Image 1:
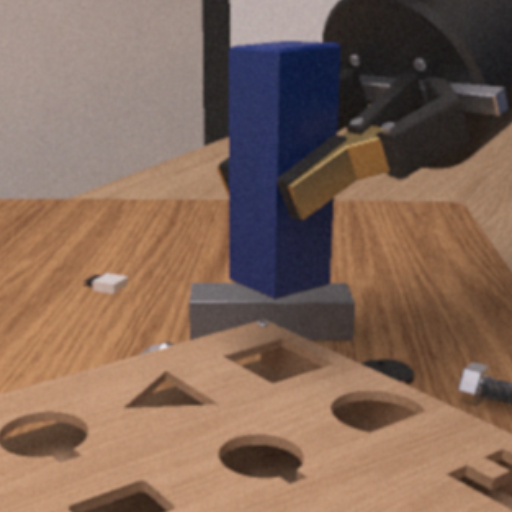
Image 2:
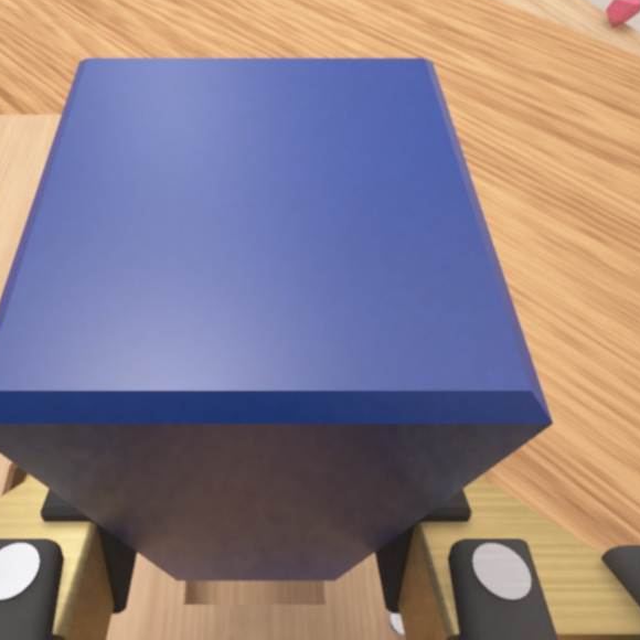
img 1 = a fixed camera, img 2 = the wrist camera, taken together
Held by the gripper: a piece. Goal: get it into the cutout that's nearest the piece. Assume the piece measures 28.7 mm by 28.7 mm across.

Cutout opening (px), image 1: (277, 359)
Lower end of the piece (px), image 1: (278, 283)
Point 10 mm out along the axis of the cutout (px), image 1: (278, 337)
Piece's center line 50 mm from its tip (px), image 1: (281, 161)
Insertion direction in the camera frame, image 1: [0.05, 0.94, 0.33]
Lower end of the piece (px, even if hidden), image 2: (255, 495)
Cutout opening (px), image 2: (254, 523)
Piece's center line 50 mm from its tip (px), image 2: (255, 413)
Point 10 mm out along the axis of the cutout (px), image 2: (254, 516)
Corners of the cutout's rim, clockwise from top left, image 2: (193, 454), (315, 454), (325, 604), (183, 604)
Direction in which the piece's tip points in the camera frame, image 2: [0.00, 0.62, 0.79]
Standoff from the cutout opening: 3.38 cm
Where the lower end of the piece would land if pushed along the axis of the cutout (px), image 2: (255, 523)
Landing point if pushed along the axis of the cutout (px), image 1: (277, 359)
